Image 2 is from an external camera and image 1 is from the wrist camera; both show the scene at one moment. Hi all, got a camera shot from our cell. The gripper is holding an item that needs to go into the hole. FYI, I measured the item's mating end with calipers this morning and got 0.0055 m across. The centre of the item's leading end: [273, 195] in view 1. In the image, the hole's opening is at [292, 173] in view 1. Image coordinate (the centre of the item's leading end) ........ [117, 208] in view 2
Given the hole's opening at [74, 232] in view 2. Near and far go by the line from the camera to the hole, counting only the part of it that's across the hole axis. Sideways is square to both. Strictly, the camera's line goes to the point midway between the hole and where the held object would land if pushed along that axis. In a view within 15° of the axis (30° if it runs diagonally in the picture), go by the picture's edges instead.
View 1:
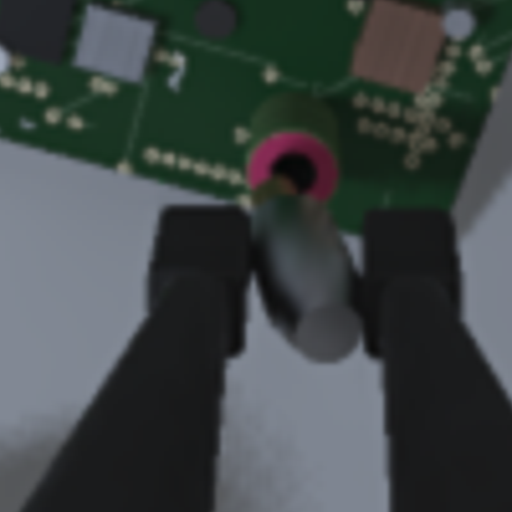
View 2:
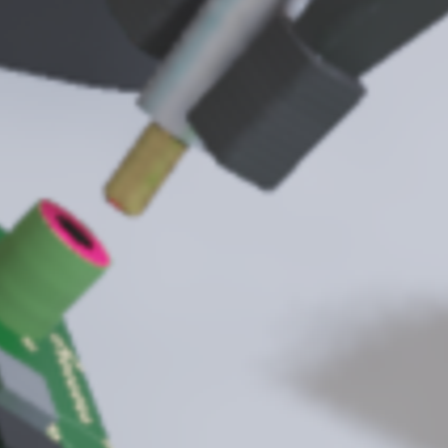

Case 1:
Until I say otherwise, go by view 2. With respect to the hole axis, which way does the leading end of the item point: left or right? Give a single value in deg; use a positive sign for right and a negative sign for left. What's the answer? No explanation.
8
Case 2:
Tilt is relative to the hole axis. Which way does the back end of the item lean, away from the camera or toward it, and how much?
Away from the camera, 8 degrees.
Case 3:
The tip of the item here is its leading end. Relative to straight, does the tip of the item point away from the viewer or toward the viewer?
toward
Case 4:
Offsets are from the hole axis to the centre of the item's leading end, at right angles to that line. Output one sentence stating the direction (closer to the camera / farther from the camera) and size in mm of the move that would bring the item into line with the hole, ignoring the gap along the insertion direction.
Move it 1.5 mm farther from the camera.
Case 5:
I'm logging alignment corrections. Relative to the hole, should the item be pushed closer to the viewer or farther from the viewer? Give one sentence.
It should be pushed farther from the viewer.
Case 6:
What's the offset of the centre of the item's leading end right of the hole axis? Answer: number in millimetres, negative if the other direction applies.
1.6
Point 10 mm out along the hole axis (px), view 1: [291, 210]
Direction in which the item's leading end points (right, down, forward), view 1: [-0.19, -0.50, 0.85]
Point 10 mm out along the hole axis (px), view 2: [132, 171]
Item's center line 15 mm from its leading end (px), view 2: [193, 99]
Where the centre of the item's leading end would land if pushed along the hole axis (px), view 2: [82, 245]
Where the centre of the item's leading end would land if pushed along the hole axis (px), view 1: [274, 174]
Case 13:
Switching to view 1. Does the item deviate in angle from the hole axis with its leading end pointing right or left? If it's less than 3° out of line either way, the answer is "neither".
Left
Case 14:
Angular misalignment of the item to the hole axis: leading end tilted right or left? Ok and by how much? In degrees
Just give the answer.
11° left
